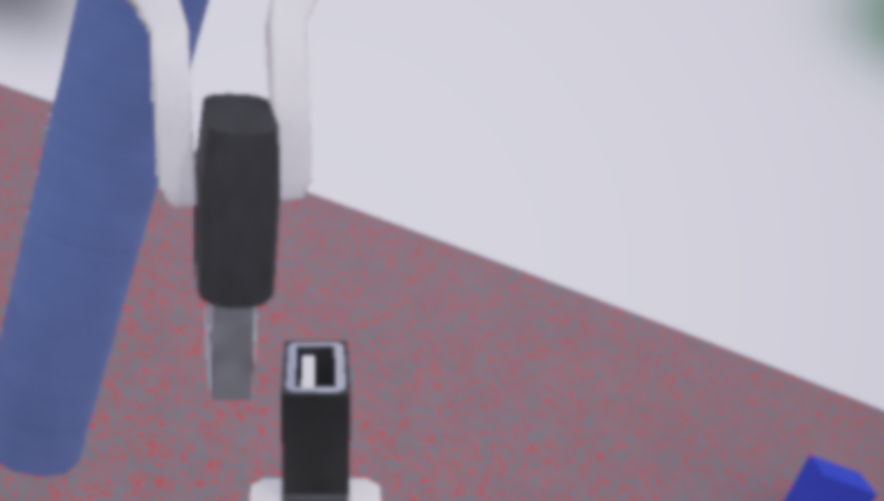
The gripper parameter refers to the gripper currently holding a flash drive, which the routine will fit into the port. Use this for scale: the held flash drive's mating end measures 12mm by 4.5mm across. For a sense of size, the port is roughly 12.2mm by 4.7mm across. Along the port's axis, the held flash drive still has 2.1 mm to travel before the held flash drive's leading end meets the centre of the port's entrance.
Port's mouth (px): (315, 366)
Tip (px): (227, 372)
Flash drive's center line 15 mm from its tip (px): (233, 248)
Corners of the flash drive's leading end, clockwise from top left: (205, 347), (243, 347), (252, 400), (210, 400)
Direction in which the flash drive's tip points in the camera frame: [-0.07, 0.91, 0.41]
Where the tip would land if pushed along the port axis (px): (228, 390)
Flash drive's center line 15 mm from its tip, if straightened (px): (224, 244)
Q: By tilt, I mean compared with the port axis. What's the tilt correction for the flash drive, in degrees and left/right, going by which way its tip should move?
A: 4° right
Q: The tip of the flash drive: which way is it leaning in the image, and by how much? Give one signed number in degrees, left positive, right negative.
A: 4°
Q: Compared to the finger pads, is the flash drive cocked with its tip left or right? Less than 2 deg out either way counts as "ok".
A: Left
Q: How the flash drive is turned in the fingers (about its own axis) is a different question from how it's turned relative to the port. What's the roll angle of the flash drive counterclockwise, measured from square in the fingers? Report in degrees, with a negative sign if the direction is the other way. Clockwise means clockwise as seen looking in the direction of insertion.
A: -2
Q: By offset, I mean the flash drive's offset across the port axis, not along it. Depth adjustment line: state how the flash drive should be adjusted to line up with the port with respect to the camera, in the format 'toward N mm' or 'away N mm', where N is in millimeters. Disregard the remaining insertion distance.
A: away 6.4 mm
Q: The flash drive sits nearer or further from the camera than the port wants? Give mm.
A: Nearer, 6.4 mm.
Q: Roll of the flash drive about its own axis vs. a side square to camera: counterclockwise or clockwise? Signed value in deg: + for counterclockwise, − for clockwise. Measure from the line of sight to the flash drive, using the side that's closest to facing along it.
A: 5
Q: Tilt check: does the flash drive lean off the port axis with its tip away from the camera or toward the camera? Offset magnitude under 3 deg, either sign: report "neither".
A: Away
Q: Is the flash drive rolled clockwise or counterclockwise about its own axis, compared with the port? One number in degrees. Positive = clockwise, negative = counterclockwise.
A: -8
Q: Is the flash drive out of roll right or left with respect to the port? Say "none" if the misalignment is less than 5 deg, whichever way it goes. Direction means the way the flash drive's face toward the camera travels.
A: Right
